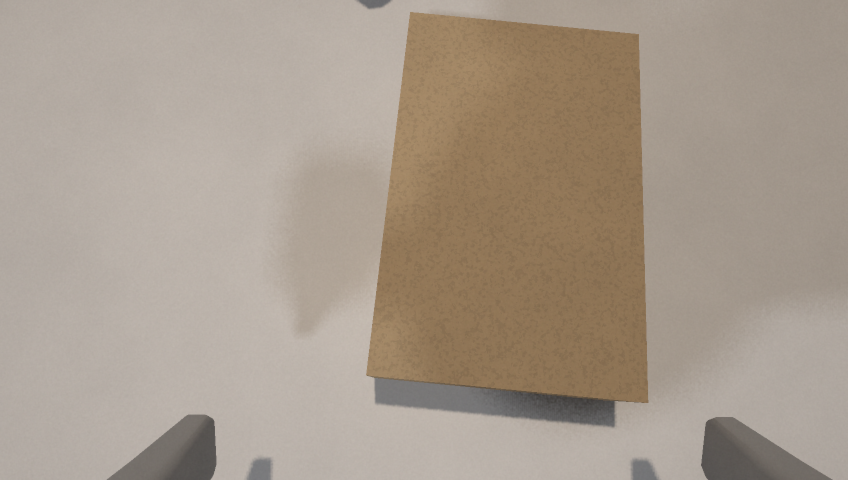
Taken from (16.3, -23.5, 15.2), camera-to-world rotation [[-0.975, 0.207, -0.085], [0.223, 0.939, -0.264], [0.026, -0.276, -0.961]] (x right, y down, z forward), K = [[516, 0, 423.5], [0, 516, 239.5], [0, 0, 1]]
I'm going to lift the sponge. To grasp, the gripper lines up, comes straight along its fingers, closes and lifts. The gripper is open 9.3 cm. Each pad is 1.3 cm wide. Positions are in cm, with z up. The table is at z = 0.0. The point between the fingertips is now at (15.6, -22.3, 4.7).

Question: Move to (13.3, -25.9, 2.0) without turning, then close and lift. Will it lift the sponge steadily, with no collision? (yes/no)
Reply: yes
